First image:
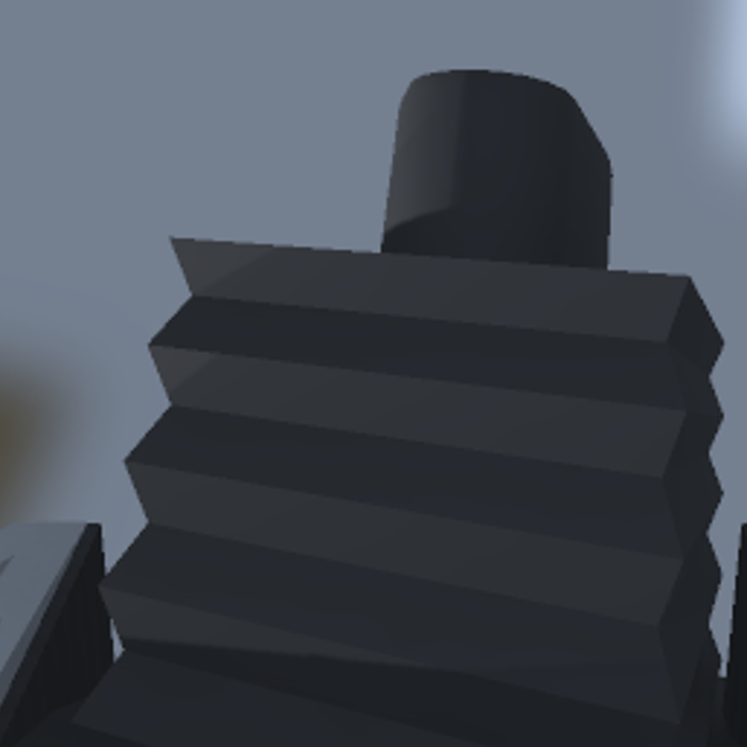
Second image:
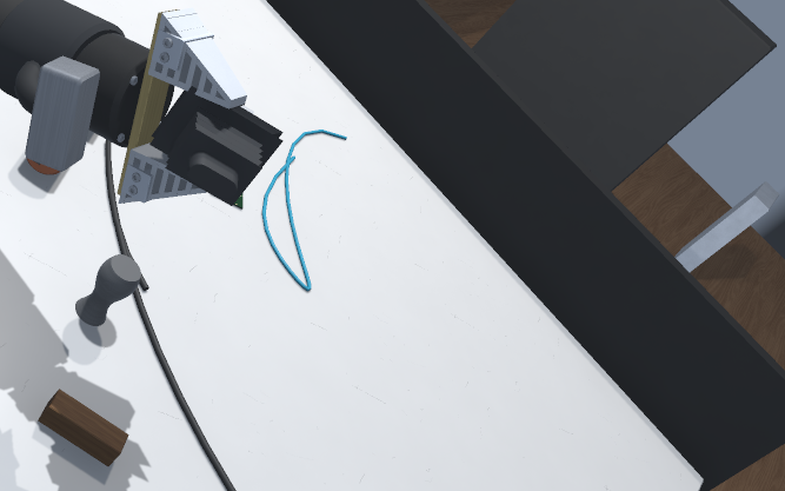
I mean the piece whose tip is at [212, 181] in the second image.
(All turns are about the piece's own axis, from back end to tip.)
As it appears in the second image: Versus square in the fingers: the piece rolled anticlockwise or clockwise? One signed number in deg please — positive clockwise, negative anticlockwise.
19
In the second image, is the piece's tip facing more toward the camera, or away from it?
toward
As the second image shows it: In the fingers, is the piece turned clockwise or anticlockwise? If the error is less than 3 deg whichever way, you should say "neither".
clockwise
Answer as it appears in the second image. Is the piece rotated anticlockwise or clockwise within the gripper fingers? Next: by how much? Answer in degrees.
19 deg clockwise
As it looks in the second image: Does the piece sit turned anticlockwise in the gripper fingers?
no
